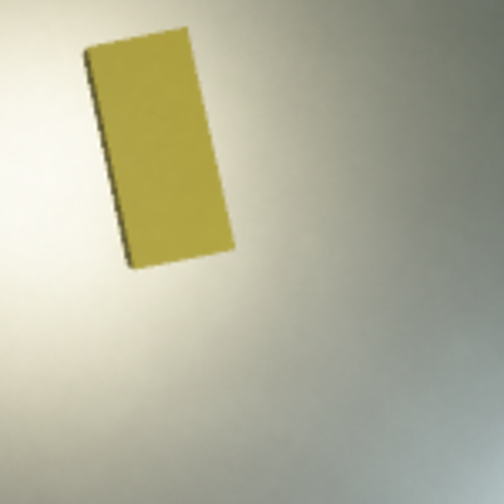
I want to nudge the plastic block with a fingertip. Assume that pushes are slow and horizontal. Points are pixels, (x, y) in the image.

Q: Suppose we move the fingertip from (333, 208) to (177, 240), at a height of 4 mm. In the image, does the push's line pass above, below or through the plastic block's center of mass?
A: Below it

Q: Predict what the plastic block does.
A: It slides, and turns clockwise by about 25° (seen from above).
